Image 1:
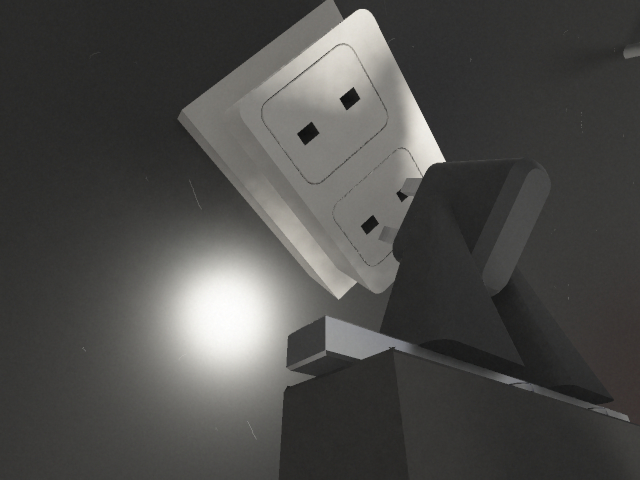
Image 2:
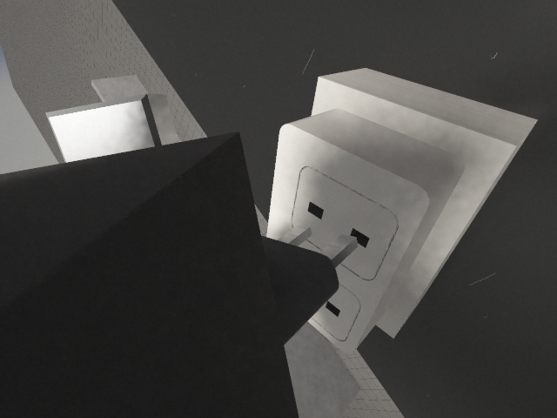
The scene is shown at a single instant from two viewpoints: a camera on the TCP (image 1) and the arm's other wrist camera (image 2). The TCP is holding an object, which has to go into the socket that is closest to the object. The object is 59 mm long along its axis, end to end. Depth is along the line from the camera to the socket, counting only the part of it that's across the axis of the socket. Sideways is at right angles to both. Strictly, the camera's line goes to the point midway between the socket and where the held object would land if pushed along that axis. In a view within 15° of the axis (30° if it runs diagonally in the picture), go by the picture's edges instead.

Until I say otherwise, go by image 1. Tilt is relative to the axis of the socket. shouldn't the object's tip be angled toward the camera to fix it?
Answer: yes
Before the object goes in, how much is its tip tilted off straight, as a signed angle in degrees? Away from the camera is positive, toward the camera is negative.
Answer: +4°
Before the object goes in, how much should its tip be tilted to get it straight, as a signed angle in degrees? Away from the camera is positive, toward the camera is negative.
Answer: -4°
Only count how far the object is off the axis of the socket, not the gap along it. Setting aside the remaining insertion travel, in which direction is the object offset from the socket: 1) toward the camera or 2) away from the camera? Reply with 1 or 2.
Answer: 1
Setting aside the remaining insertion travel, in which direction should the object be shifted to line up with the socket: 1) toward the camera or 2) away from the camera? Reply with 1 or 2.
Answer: 2
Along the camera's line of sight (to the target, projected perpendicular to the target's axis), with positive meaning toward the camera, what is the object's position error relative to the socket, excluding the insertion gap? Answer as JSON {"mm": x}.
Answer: {"mm": 1.2}
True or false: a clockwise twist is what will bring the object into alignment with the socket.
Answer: True
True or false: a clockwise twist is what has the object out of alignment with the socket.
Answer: False
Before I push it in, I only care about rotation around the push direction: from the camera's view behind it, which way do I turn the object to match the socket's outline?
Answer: Clockwise
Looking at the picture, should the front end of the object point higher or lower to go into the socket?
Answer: higher
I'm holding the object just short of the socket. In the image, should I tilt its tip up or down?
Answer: Up
